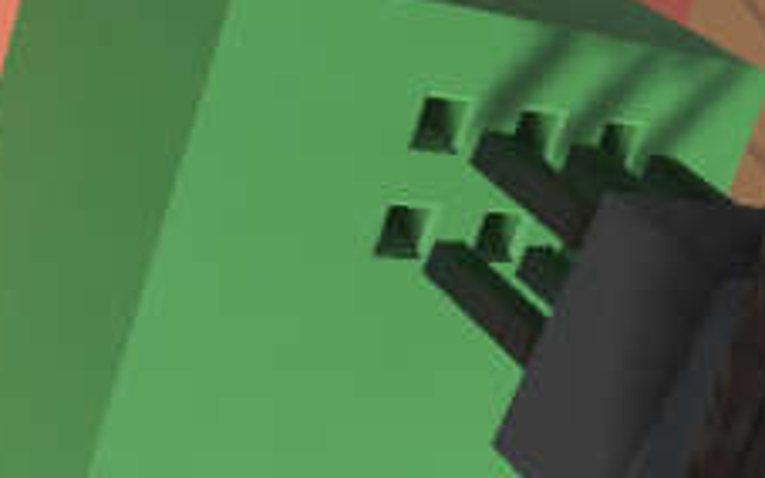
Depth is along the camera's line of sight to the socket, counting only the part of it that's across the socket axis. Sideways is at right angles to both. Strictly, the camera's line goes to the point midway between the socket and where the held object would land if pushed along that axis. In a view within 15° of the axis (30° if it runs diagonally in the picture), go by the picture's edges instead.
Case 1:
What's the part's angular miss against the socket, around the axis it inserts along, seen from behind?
2 degrees clockwise

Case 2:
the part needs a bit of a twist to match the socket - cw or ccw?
ccw

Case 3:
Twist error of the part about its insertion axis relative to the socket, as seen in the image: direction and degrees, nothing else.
clockwise 2°

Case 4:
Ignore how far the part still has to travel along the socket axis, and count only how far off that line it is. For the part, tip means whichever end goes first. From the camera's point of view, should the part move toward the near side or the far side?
Toward the far side.

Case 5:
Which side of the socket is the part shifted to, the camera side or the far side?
The camera side, 1.3 mm.

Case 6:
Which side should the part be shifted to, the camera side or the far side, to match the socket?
The far side, 1.3 mm.

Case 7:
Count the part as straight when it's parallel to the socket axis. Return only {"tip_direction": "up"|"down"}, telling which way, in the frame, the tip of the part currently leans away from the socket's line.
{"tip_direction": "up"}

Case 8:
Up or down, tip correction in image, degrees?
Down 2°

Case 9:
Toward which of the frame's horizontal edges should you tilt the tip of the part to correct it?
Toward the bottom edge

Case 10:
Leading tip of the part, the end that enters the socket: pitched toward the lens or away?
Toward the lens

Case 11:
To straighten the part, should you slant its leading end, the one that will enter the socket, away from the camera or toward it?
away

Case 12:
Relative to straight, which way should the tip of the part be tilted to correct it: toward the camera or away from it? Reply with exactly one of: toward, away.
away
